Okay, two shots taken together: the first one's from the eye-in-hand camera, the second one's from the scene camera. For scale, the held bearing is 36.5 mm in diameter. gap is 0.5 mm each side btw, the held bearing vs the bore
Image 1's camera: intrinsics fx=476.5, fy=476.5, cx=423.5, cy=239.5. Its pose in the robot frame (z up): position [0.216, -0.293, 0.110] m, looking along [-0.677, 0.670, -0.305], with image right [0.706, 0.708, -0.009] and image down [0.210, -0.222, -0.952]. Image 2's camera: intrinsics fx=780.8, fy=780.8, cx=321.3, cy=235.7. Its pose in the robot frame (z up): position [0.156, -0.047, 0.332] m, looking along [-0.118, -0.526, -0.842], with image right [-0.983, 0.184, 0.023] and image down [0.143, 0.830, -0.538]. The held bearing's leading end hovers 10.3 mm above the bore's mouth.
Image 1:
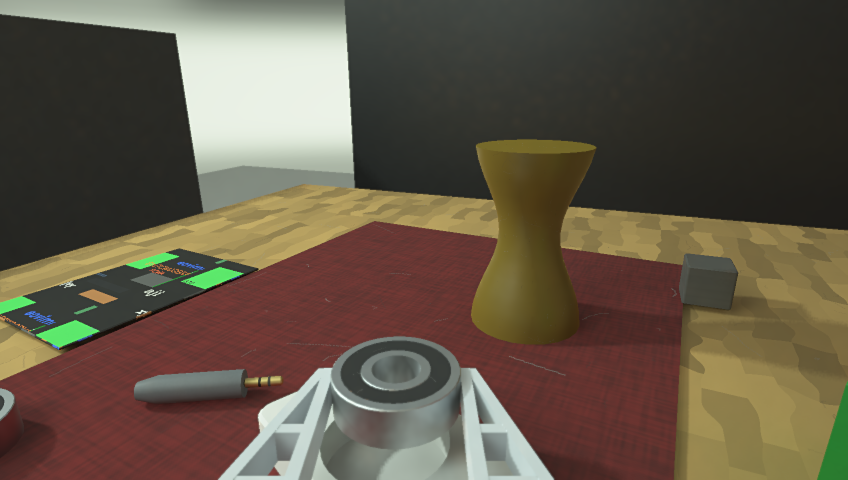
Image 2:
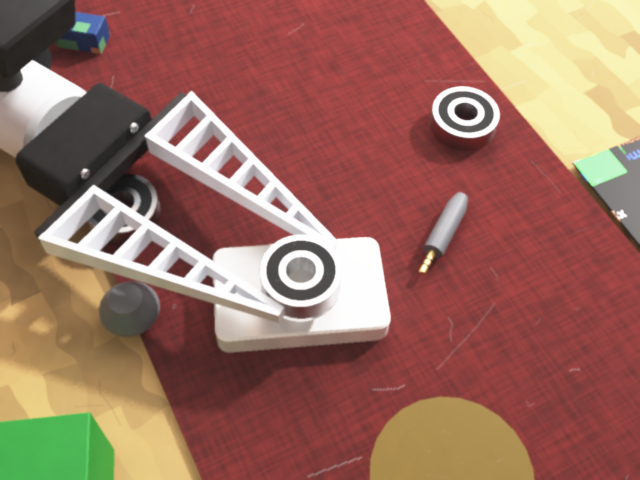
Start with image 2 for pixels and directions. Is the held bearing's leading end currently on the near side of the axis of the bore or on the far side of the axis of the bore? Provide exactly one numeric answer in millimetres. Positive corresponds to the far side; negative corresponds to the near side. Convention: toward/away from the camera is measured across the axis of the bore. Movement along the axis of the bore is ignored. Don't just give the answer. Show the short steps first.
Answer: Image 2: leading end at (301, 282), bore at (300, 285)
Image 1: leading end at (396, 403), bore at (385, 439)
Let g be the gap along the axis, d the offset away from image 2's camera, and s the offset to the right in image 2
s ≈ 0.3 mm
In image 2 it looks 1.2 mm out along the axis: 0.48 g + 0.87 d = 1.2
In image 1 it looks 9.4 mm out along the axis: 0.76 g - 0.31 d + 0.57 s = 9.4
Solving: g = 10.4 mm, d = -4.3 mm
Answer: -4.3
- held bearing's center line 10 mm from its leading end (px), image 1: (396, 373)
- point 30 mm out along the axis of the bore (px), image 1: (381, 348)
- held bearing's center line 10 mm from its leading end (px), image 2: (301, 271)
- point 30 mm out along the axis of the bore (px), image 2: (300, 251)
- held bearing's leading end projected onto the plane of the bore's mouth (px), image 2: (301, 293)
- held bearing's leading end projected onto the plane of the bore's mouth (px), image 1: (397, 433)

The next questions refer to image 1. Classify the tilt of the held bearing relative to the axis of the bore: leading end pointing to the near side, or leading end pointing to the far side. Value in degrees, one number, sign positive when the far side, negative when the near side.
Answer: 0

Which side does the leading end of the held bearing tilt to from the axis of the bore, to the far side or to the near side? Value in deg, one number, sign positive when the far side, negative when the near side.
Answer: 0
